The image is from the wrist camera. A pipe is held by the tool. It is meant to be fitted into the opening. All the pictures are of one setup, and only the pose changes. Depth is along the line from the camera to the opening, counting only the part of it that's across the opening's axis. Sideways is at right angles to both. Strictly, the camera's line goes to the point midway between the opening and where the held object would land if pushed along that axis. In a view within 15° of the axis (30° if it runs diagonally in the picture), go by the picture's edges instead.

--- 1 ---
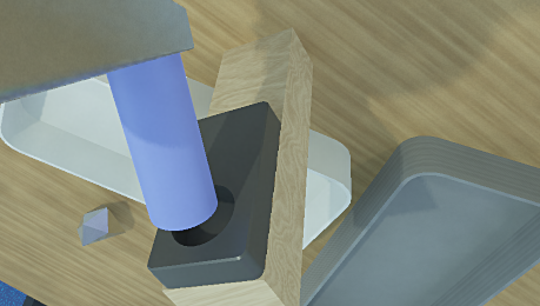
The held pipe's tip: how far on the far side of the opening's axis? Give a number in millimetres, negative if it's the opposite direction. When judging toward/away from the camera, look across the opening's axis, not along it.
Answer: -4

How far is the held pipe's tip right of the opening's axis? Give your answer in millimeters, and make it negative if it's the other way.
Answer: -4

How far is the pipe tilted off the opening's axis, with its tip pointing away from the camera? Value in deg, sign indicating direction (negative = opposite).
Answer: -2.9

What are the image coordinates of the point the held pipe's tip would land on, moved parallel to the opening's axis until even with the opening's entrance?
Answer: (199, 227)

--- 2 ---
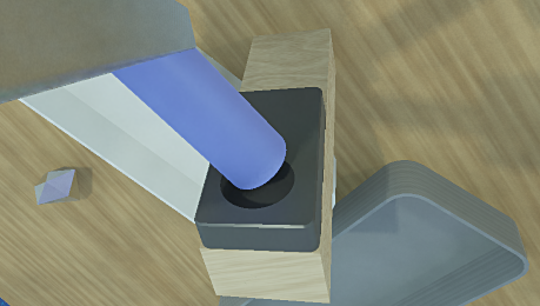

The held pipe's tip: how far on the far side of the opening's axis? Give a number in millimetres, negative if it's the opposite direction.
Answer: 5

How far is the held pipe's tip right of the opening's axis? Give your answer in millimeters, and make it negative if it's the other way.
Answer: 2

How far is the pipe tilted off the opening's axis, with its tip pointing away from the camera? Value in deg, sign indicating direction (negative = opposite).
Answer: 1.1

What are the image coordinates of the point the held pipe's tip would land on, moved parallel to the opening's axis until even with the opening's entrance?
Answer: (259, 170)
